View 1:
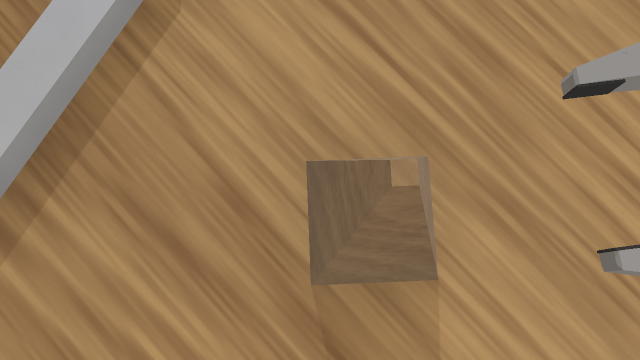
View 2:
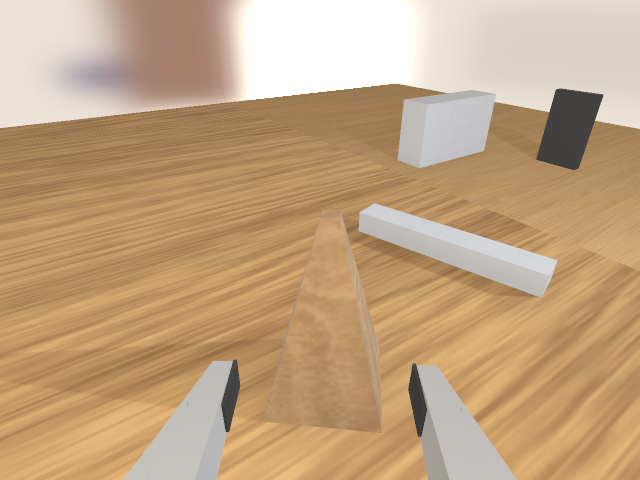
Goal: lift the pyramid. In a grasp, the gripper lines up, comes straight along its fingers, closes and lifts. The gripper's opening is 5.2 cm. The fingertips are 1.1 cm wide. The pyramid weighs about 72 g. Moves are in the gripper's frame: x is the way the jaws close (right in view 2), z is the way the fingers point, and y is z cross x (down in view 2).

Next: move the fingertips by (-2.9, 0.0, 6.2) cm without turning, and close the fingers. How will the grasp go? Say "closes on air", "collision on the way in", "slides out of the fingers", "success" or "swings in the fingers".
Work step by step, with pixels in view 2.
Open fingertips: (201, 260) and (319, 262)
Their height above the table: 7.5 cm
Way in: a finger hits the pyramid at (331, 283).
Answer: collision on the way in
